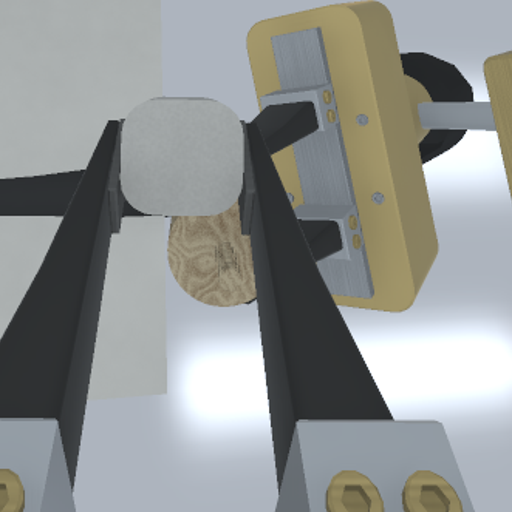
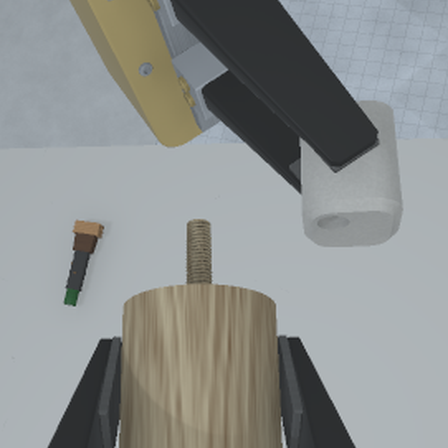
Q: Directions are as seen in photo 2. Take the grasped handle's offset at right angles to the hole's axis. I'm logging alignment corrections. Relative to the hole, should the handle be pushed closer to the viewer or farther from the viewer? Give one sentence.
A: It should be pushed farther from the viewer.

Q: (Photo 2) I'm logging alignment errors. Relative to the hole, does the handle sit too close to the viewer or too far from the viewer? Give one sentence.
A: It sits too close to the viewer.

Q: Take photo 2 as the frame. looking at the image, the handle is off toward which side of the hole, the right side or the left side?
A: the left side

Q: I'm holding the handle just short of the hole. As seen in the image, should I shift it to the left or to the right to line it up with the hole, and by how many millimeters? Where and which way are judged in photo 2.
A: To the right, 31.7 mm

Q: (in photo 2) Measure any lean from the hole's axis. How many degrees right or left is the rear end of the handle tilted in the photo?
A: 3° right.
